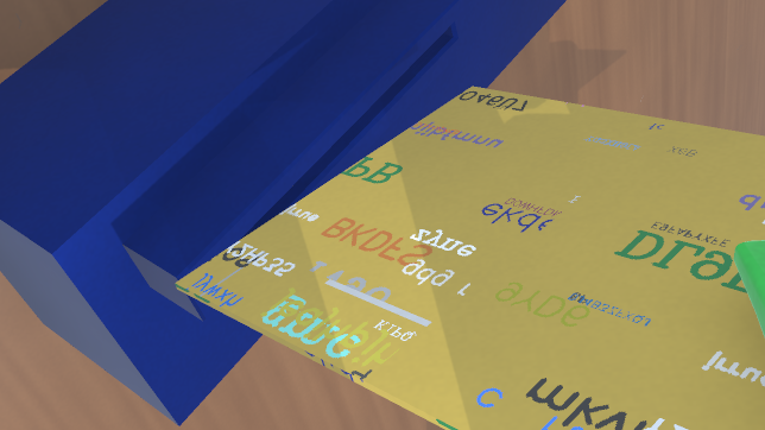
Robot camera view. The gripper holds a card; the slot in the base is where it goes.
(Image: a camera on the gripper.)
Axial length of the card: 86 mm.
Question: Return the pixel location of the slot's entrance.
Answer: (344, 145)
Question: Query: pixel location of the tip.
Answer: (340, 175)
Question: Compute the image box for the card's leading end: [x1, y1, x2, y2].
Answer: [183, 89, 466, 282]
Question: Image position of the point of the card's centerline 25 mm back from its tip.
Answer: (478, 216)
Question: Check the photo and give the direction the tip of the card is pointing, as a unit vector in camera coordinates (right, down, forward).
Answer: [-0.69, -0.15, 0.71]
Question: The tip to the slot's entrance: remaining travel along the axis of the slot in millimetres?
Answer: 8.1 mm
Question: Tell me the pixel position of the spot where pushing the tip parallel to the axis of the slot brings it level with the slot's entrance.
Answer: (298, 155)
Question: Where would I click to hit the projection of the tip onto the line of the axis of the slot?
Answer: (386, 163)
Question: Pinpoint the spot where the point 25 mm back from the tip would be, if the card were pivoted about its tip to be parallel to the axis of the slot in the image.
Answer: (493, 246)
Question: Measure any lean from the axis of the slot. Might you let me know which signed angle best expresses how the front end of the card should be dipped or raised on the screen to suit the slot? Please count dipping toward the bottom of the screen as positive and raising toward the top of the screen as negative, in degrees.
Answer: -6°
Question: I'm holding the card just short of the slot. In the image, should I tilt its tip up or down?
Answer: Up
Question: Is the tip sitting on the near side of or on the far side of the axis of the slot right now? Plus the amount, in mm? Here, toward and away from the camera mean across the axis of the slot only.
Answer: 8.7 mm to the near side
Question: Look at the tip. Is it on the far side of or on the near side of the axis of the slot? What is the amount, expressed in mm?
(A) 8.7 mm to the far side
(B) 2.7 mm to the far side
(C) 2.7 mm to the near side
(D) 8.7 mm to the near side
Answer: D
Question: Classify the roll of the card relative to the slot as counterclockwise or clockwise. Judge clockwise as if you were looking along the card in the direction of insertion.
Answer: clockwise
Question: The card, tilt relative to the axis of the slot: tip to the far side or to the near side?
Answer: far side
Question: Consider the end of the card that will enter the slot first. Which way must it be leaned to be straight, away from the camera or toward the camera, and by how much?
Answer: Toward the camera, 12°
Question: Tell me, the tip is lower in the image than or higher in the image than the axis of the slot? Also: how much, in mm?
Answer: 4.1 mm lower
